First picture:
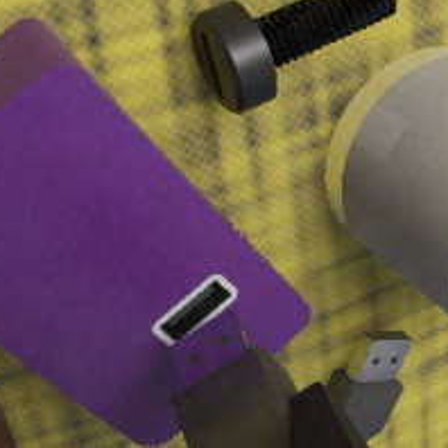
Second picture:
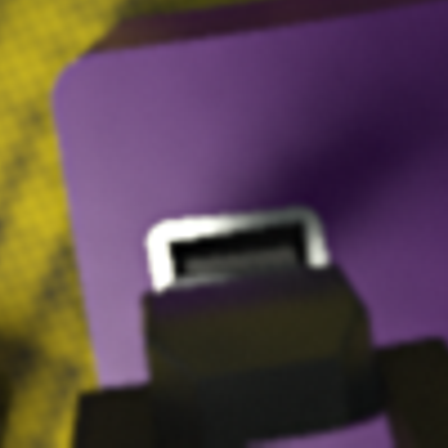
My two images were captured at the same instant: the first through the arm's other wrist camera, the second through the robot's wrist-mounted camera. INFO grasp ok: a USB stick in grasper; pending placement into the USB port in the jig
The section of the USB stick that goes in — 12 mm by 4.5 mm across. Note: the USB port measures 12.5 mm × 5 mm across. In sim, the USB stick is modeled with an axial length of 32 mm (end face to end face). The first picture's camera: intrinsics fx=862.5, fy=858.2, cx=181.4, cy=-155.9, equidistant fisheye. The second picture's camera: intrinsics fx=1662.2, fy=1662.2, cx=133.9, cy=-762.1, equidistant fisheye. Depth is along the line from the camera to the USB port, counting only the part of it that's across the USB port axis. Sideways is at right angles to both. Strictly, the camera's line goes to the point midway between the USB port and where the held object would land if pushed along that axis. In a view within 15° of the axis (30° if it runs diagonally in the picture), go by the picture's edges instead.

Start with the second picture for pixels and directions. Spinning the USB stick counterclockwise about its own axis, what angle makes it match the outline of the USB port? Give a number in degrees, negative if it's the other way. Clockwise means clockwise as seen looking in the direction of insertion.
+1
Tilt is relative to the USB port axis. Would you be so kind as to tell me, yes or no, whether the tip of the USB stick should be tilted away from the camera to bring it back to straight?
No
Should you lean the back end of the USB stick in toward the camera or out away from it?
away
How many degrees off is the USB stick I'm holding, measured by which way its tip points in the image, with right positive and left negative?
-8°
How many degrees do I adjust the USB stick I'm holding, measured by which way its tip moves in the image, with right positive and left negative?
8°
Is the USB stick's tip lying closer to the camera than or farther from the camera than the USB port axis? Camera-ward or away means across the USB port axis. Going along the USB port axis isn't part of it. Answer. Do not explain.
farther
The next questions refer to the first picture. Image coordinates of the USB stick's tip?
(206, 332)
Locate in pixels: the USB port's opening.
(195, 311)
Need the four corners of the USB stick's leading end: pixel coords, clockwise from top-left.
(167, 345), (230, 304), (245, 318), (183, 358)
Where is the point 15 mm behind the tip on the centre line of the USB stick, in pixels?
(234, 398)
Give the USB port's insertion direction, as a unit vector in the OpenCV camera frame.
[-0.35, -0.07, 0.93]
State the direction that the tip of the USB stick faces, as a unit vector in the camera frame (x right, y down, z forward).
[-0.24, -0.19, 0.95]
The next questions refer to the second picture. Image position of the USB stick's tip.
(236, 295)
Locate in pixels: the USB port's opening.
(238, 255)
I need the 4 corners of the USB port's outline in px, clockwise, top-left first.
(163, 237), (304, 219), (313, 271), (172, 289)
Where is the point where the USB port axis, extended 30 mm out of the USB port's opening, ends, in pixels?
(203, 362)
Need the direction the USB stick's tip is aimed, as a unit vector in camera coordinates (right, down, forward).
[-0.02, 0.38, 0.92]
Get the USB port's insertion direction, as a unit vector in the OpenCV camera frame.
[0.14, 0.33, 0.94]
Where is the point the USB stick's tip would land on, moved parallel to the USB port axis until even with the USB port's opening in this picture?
(243, 270)
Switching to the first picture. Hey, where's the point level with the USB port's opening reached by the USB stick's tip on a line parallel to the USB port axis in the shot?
(188, 307)
